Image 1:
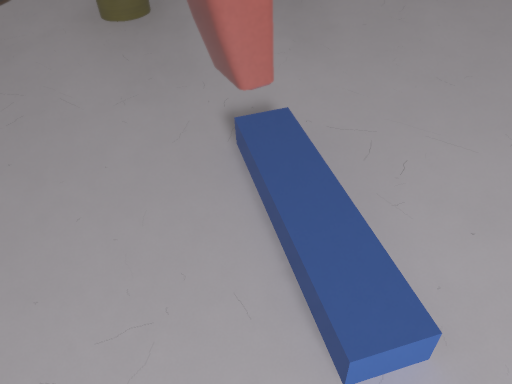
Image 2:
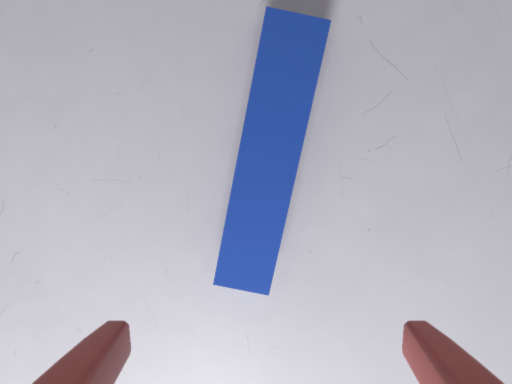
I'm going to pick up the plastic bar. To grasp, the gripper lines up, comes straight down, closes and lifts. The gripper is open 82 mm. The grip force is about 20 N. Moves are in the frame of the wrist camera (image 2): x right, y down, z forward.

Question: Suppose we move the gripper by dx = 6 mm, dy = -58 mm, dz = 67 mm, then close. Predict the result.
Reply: The fingers miss it, and close on air.

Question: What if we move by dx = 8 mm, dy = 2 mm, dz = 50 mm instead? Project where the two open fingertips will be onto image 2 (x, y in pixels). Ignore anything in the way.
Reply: (187, 296) and (376, 296)

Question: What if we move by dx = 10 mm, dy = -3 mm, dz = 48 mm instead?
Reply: (190, 286) and (380, 285)
